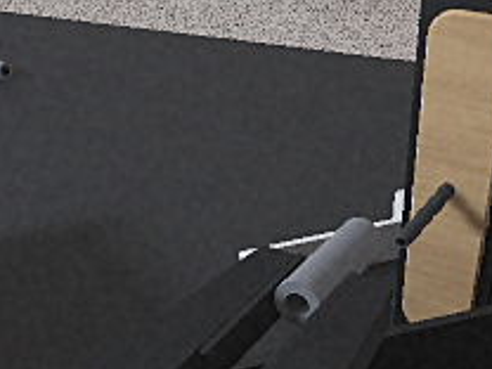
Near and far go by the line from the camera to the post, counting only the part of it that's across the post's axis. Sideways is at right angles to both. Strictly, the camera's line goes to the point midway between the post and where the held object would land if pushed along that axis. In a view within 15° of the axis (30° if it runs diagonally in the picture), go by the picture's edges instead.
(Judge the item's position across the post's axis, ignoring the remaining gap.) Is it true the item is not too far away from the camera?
Yes
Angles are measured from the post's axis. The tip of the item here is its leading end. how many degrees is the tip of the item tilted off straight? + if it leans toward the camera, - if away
-5°
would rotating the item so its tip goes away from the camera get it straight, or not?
no
